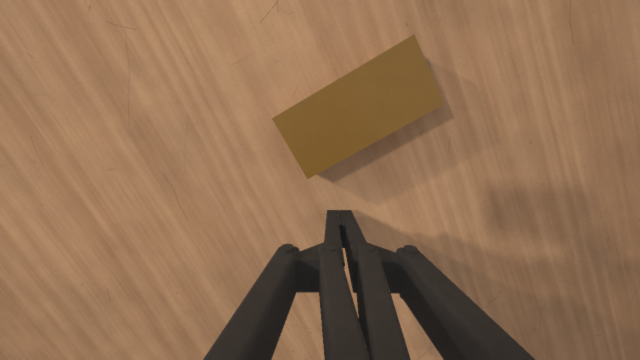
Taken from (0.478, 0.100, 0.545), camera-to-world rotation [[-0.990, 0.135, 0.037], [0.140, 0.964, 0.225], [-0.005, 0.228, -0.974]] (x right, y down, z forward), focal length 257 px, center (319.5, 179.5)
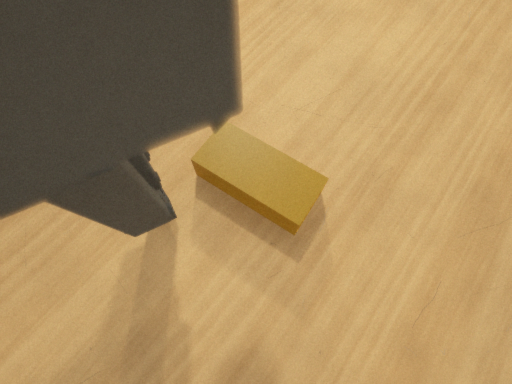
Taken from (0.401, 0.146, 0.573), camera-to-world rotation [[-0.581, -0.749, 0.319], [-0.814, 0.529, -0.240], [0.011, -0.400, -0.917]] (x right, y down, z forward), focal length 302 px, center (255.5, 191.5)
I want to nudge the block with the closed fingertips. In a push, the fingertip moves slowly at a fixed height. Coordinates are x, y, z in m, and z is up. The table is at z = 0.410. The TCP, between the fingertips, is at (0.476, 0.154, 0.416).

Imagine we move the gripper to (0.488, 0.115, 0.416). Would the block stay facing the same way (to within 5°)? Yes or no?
No

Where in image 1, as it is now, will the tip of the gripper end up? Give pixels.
(305, 152)

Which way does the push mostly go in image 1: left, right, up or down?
up

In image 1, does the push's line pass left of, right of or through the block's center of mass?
Left of it
